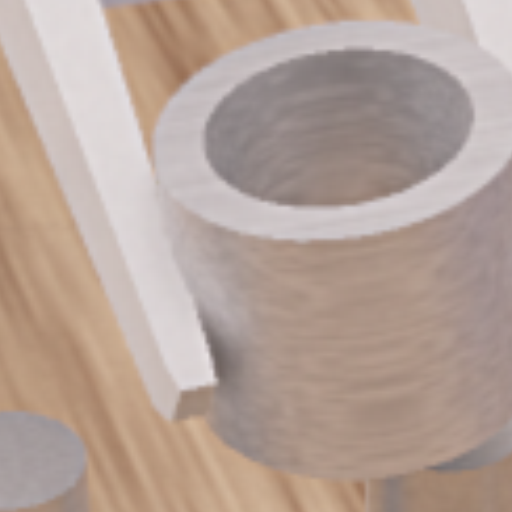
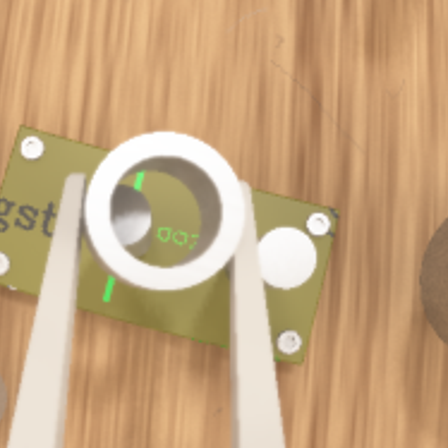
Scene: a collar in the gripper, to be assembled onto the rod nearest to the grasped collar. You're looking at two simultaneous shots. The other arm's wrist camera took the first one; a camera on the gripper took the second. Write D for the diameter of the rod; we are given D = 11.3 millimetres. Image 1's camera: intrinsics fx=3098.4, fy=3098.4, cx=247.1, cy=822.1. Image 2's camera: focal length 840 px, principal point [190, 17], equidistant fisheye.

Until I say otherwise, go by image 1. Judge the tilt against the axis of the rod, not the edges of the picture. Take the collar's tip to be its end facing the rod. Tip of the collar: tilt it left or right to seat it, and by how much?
Left by 6°

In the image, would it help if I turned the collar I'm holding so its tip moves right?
No

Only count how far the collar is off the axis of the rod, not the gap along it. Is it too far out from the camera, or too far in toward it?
Too far in toward the camera, 1 mm.

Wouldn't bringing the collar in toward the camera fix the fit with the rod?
No

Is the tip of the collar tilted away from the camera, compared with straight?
Yes

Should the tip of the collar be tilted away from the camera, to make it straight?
No

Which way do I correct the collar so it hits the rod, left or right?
right

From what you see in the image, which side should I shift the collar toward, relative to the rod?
The right
